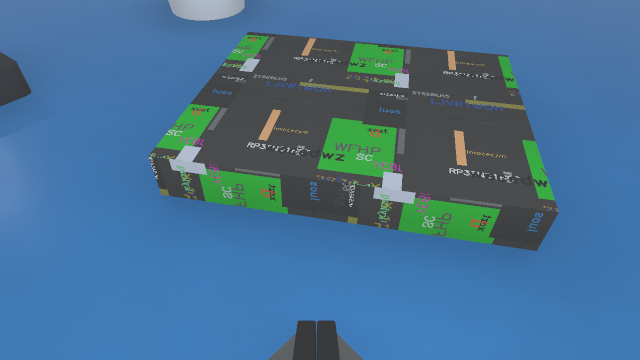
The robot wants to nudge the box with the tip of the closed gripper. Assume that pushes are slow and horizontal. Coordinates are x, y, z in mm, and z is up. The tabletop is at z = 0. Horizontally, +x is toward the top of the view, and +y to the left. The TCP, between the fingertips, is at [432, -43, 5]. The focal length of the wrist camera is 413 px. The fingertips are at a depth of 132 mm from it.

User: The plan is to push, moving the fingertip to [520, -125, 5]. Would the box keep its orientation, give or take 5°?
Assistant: No
